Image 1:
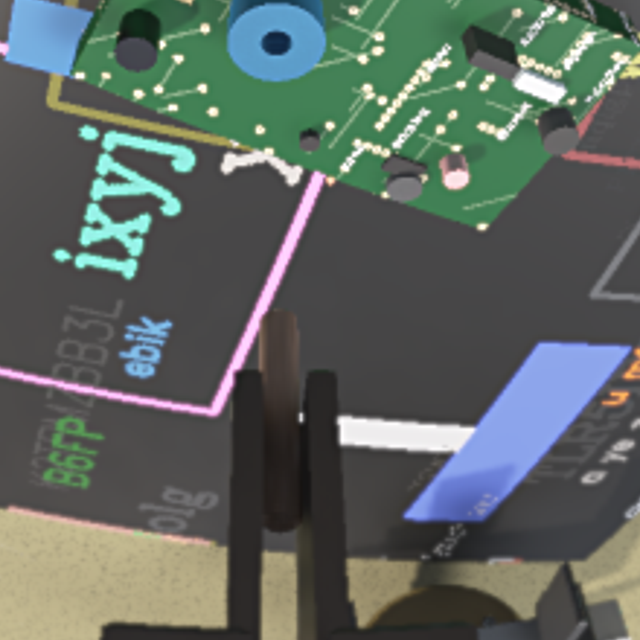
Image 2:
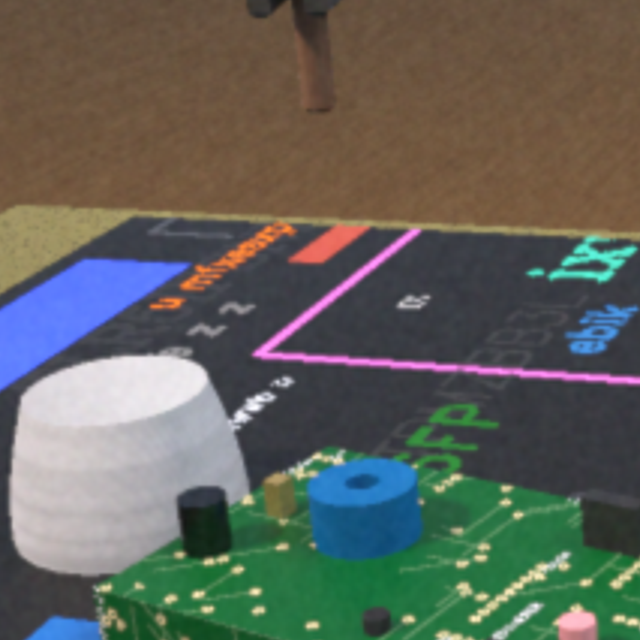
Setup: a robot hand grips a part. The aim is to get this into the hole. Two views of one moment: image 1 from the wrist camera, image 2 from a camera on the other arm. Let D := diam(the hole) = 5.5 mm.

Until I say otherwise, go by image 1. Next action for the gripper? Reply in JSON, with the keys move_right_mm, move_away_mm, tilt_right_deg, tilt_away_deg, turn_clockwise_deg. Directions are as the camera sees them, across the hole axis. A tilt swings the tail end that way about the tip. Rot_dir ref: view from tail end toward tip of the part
{"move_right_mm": 0.2, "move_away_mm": -0.2, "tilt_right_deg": 0, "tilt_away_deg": 0, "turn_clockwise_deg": 0}

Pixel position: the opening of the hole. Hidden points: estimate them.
[276, 43]

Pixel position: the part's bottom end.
[278, 315]

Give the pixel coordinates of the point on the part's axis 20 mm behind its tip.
[279, 445]

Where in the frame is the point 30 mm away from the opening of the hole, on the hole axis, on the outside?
[277, 163]

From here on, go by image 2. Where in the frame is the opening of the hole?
[362, 481]

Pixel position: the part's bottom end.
[320, 110]

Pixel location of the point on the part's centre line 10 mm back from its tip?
[312, 42]

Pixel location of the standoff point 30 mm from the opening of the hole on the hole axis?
[342, 298]

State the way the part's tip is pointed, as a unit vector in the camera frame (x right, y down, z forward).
[0.05, 0.94, 0.33]

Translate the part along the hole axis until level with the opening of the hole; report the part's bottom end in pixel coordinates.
[361, 482]

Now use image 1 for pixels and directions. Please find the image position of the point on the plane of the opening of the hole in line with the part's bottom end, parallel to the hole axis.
[275, 44]
